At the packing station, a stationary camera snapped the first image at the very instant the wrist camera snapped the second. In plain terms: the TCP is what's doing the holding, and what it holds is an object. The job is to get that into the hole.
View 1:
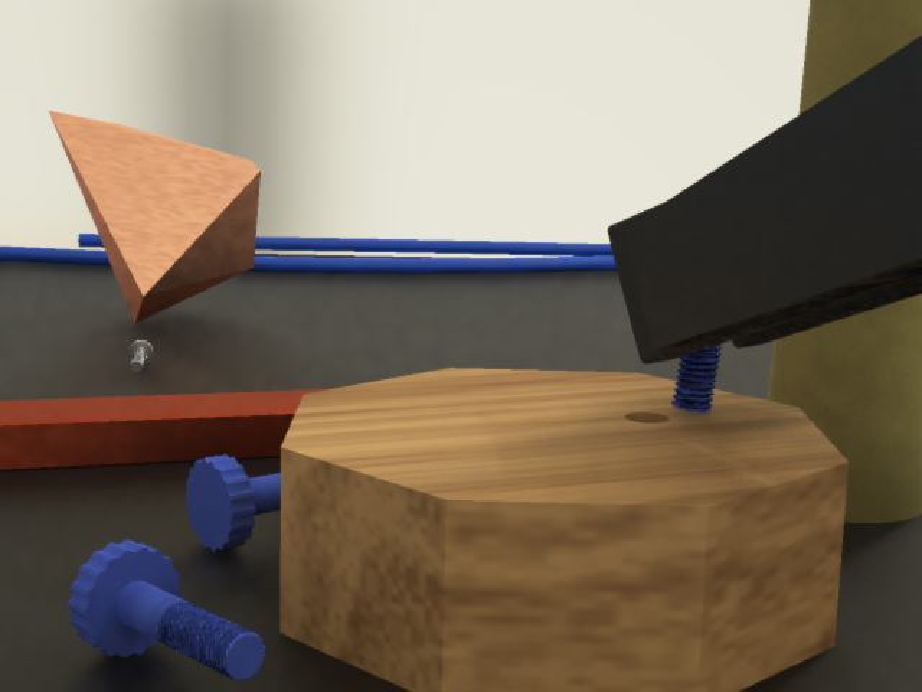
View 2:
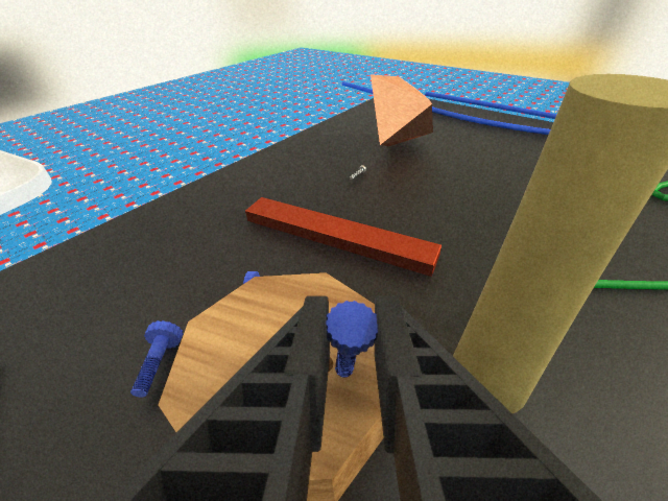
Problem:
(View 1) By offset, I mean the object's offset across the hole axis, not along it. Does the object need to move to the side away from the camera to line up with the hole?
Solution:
No

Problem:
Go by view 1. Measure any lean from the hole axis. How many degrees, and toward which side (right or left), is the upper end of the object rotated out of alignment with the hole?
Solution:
7° to the right

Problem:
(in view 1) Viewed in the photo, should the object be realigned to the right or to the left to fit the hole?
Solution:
Left

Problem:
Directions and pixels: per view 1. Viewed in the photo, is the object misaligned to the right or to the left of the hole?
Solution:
Right

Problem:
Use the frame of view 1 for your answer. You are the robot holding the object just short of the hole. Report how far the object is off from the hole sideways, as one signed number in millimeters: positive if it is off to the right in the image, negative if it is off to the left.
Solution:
+6 mm
